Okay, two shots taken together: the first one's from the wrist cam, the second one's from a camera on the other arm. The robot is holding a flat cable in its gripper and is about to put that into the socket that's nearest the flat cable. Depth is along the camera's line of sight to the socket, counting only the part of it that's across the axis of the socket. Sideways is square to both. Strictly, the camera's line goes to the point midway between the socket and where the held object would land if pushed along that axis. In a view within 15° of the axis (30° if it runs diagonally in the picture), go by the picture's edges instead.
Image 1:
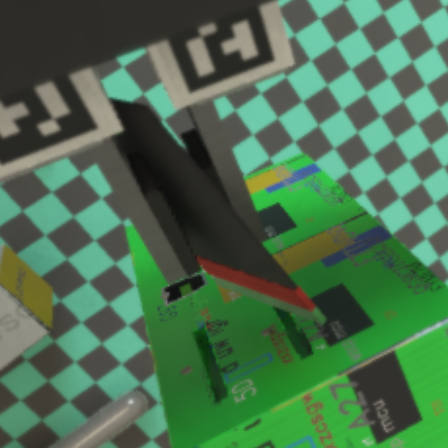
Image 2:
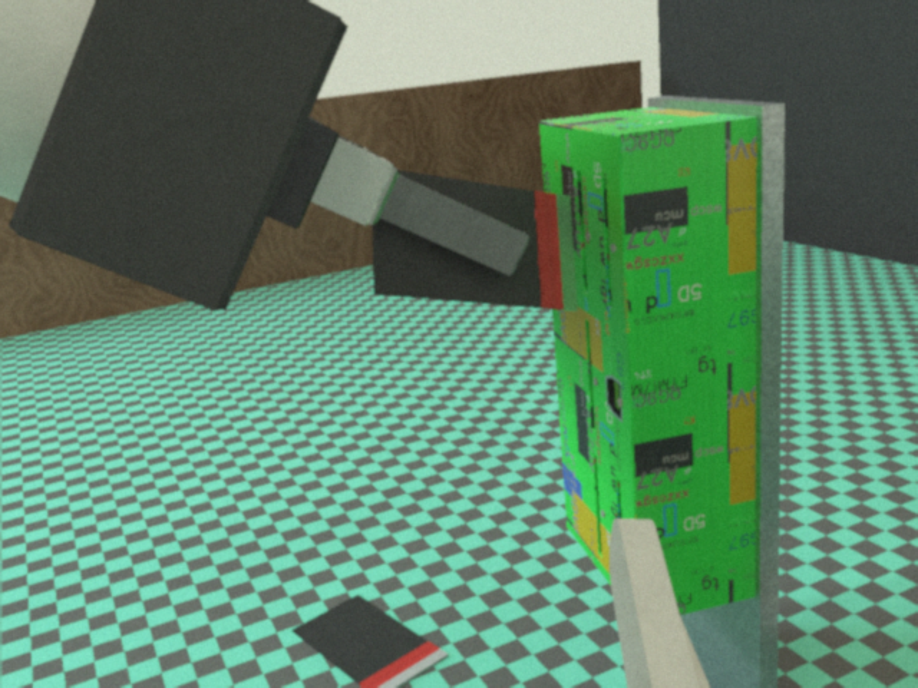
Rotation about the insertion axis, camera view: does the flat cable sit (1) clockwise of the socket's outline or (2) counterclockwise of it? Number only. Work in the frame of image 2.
2

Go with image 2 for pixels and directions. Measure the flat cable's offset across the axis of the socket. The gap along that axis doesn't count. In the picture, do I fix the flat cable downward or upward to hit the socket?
Fix it upward in the picture.

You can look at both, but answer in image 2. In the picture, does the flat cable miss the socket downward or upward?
It misses downward in the picture.

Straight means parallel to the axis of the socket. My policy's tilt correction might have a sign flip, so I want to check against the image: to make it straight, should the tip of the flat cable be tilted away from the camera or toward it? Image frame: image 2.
The tip should be tilted toward the camera.

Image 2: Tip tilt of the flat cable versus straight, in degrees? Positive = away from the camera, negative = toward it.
+16°

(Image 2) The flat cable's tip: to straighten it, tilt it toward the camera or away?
Toward, by 16°.

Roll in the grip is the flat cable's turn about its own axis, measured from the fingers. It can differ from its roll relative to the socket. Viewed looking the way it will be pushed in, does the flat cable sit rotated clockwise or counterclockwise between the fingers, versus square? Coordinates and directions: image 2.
counterclockwise

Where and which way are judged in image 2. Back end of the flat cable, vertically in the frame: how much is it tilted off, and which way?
13°, up

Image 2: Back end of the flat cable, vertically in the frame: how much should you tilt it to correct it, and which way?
13°, down
